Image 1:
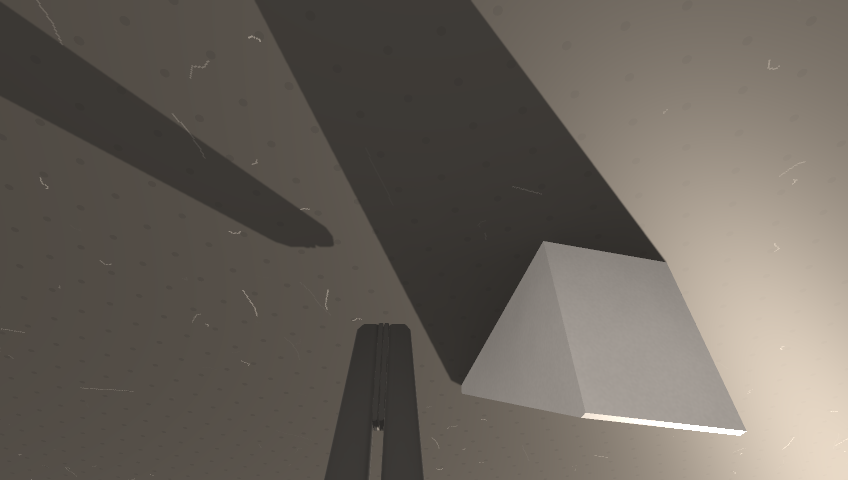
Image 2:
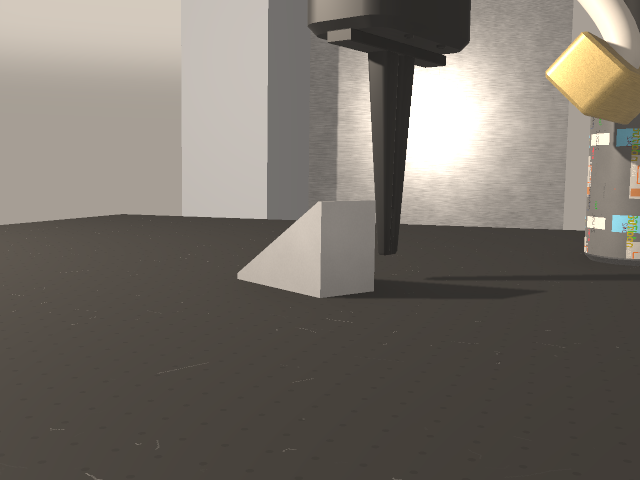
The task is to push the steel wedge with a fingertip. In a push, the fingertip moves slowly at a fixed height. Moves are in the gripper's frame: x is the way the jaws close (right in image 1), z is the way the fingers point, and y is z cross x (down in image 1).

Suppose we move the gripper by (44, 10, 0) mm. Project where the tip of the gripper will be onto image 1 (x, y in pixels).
(554, 351)

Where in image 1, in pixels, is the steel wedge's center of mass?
(575, 358)

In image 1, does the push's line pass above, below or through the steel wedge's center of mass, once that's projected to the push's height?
Through it

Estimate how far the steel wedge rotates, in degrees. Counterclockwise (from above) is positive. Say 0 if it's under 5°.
0

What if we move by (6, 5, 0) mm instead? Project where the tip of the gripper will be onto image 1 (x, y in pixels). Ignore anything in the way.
(408, 340)

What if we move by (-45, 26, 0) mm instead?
(232, 384)
